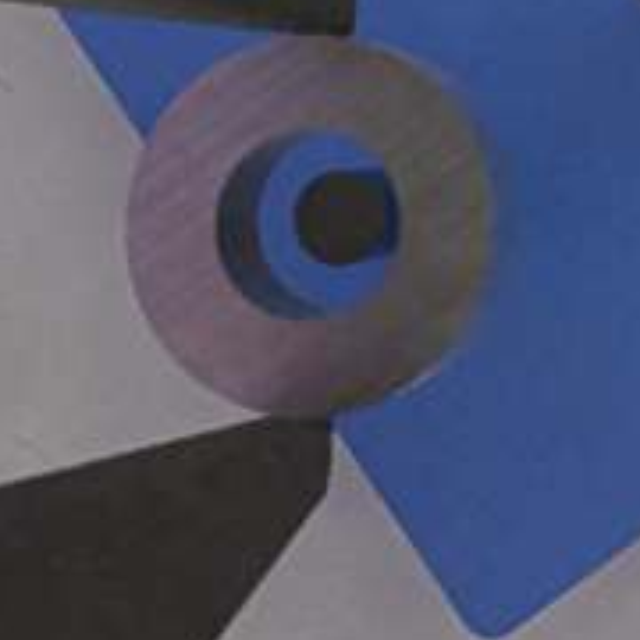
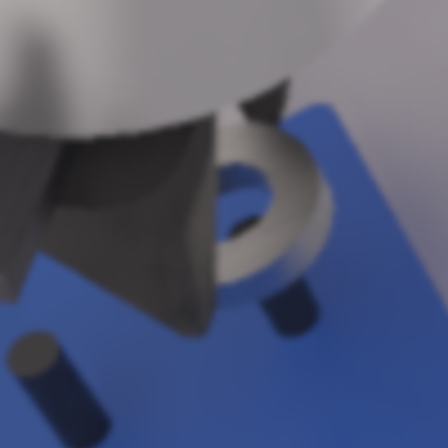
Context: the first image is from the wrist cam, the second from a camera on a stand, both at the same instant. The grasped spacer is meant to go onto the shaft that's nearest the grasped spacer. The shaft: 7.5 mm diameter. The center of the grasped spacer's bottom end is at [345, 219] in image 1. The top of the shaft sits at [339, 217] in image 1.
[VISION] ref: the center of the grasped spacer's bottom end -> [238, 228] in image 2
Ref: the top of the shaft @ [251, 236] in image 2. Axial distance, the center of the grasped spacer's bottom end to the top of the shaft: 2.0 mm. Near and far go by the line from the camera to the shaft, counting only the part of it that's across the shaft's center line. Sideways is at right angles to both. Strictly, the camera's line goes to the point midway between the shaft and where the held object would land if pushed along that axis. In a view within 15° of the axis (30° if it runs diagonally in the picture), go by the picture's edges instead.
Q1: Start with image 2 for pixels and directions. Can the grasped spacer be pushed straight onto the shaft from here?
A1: Yes. It's lined up and straight, so push it straight on.
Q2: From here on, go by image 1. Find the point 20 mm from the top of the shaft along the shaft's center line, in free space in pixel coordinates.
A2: [211, 235]
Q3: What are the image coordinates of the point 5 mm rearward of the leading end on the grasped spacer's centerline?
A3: [317, 223]
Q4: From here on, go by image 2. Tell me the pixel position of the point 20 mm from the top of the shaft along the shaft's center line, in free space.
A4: [207, 157]
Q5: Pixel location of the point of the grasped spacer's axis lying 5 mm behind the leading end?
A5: [227, 209]
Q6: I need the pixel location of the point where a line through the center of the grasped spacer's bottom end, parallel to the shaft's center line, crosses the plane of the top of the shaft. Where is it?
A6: [242, 236]
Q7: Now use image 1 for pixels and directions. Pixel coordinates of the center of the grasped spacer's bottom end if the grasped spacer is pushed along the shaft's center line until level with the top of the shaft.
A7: [355, 217]
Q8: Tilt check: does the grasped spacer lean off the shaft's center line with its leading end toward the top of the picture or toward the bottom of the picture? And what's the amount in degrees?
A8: 0°
